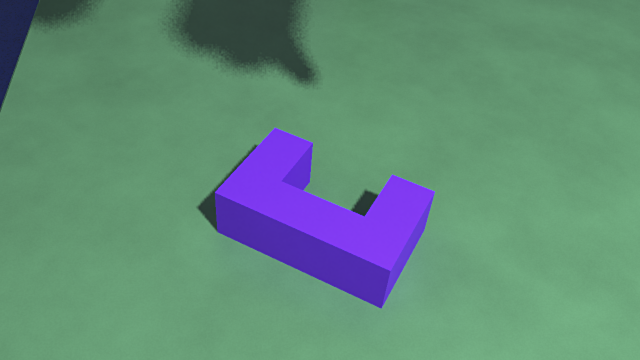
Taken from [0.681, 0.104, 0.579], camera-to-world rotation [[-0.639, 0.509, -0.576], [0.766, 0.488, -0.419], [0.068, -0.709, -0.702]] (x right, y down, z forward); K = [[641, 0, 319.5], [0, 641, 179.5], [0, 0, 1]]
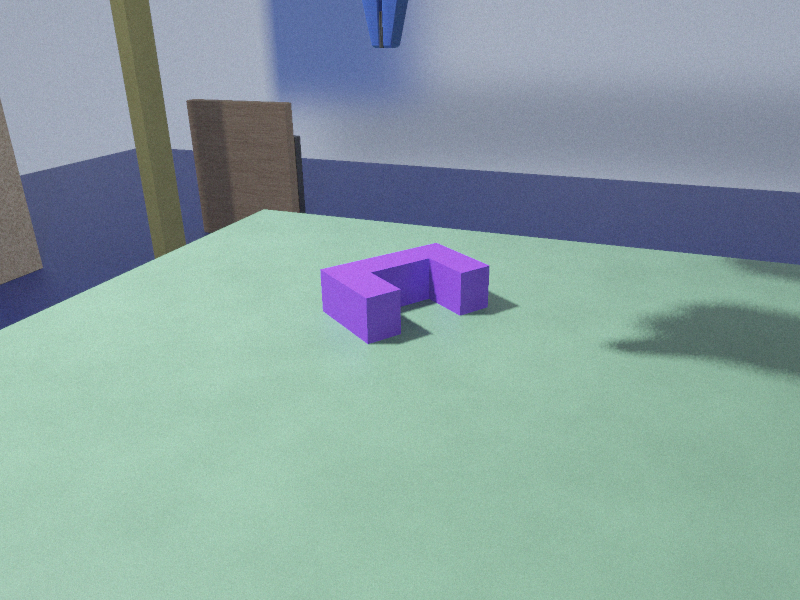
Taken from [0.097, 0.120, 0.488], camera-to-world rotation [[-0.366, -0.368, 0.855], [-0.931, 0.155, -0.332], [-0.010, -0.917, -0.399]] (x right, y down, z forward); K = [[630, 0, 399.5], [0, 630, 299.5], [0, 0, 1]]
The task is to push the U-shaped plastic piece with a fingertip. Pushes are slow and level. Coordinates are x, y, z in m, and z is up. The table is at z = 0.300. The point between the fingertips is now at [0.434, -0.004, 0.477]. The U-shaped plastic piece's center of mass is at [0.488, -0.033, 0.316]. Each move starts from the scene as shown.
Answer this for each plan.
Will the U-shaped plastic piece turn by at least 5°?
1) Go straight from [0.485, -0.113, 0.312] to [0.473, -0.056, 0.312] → Yes
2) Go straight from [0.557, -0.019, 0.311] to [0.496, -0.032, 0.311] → No
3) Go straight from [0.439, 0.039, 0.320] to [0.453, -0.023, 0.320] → Yes
